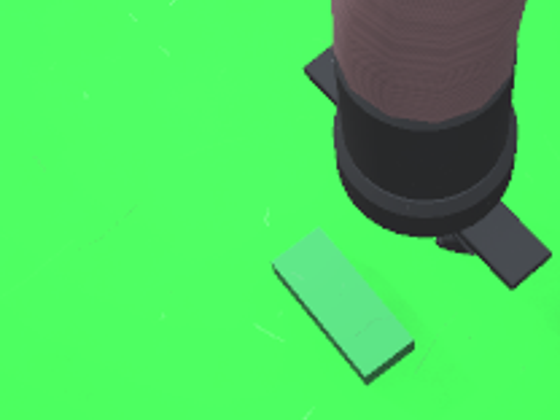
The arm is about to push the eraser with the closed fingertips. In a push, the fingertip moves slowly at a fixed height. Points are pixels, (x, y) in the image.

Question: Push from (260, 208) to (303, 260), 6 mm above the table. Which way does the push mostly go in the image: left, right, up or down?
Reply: down

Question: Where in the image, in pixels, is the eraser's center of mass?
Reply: (342, 306)

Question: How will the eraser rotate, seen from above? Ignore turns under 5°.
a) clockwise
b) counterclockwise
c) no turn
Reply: c
